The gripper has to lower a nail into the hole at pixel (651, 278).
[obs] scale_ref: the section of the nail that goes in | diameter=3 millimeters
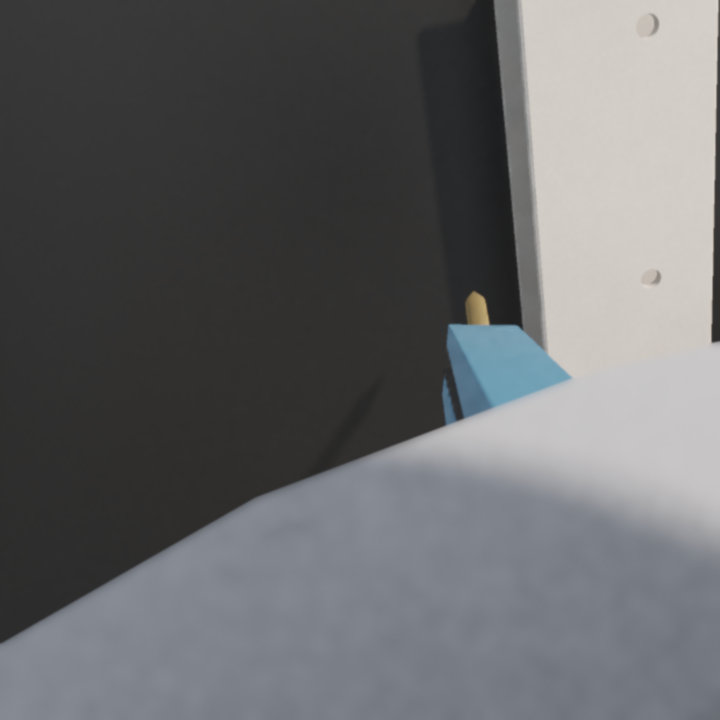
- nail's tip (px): [473, 292]
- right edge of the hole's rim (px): [661, 278]
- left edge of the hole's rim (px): [640, 279]
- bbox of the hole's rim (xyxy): [640, 268, 661, 288]
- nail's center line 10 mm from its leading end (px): [477, 317]
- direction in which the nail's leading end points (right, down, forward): [0.07, -0.44, 0.89]
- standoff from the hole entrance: 3 mm
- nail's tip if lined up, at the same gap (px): [658, 284]
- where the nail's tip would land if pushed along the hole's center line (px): [470, 286]
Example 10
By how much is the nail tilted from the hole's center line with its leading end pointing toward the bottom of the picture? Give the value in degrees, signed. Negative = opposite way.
-1
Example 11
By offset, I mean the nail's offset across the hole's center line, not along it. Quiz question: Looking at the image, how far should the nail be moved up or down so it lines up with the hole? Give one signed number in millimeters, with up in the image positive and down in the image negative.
+1 mm
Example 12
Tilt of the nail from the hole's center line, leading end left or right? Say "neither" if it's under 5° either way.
right
